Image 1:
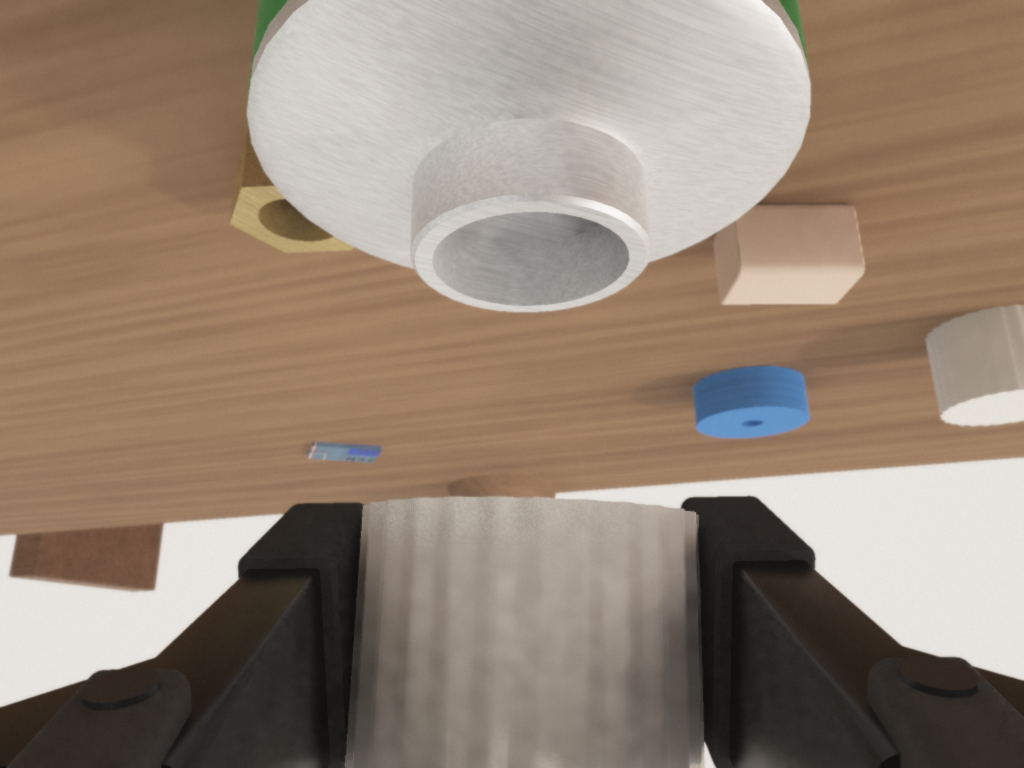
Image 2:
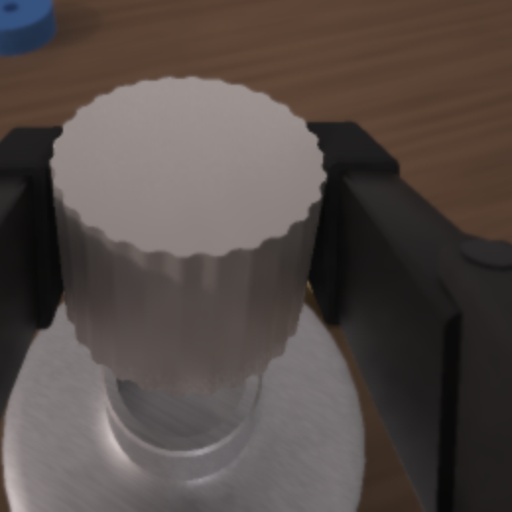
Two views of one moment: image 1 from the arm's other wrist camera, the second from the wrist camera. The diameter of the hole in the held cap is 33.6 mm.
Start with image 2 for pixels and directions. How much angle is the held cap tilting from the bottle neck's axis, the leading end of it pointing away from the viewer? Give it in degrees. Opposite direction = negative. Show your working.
If it were straight, the held cap would be seen about 34° from end-on
It's seen about 40° from end-on
Its rear end leans 40 - 34 = 6° away from the viewer, so its leading end points toward the viewer
So: -6
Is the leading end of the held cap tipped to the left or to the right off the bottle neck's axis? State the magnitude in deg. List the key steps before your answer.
Leading end at (183, 279)
20 mm back along its center line: (187, 184)
If it were straight, that would be at (181, 194)
The difference has a component of 6.0 px to the right
At about 6.99 px/mm, that's 6.0 / 6.99 = 0.9 mm
Its rear end leans asin(0.9 / 20) = 3° that way, so its leading end points to the left
So: left, 3°
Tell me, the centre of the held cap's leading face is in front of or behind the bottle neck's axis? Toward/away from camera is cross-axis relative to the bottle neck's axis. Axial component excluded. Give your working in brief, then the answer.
Image 2: leading end at (183, 279), bottle neck at (181, 363)
Image 1: leading end at (529, 513), bottle neck at (530, 264)
Let g be the gap along the axis, d the offset away from image 2's camera, and s the offset to the right in image 2
s ≈ 0.7 mm
In image 2 it looks 12.0 mm out along the axis: 0.45 g + 0.89 d - 0.01 s = 12.0
In image 1 it looks 28.3 mm out along the axis: 0.88 g + 0.47 d = 28.3
Solving: g = 34.2 mm, d = -3.8 mm
So: in front
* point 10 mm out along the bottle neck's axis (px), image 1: (532, 333)
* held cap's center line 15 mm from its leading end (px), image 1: (526, 650)
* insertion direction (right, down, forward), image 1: [-0.01, -0.94, 0.33]
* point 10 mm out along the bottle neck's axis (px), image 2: (180, 336)
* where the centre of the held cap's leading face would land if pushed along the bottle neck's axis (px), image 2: (185, 384)
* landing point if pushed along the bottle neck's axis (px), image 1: (524, 249)
